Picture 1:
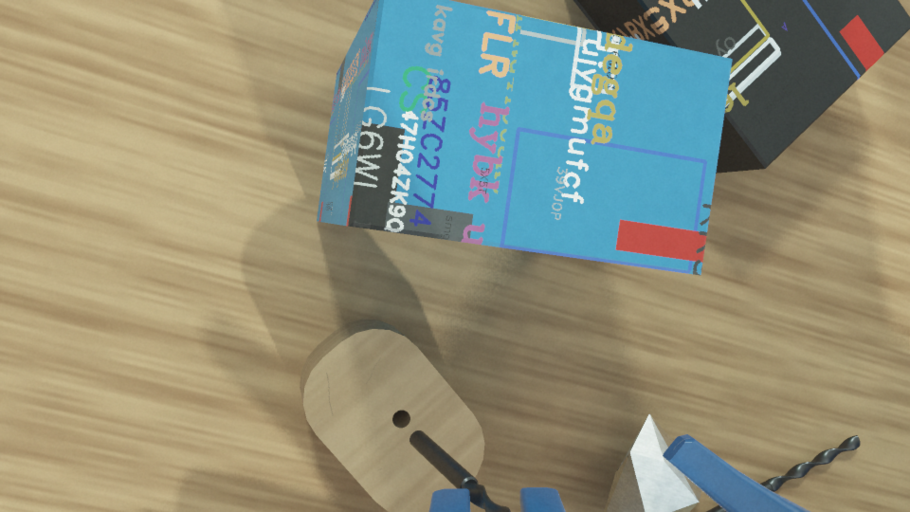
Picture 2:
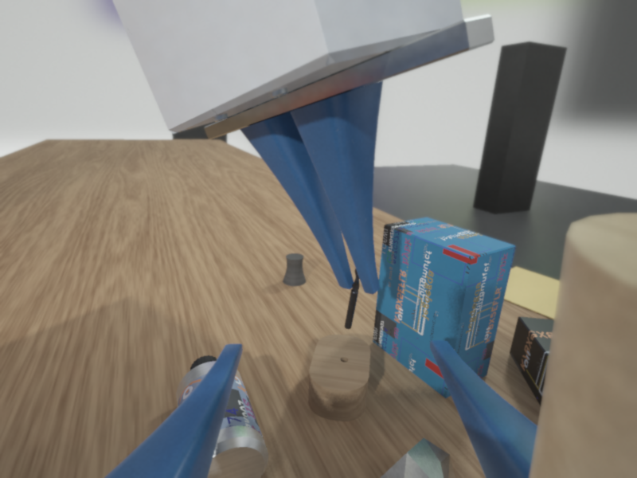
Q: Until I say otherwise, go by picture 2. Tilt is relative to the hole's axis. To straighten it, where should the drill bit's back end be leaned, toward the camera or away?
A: It should be leaned away from the camera.
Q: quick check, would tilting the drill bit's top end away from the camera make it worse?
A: no
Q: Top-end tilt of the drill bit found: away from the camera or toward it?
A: The top end is tilted 14° toward the camera.
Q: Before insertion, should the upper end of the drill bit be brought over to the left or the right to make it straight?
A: left
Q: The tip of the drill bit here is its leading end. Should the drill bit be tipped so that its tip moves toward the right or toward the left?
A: Its tip should move toward the right.
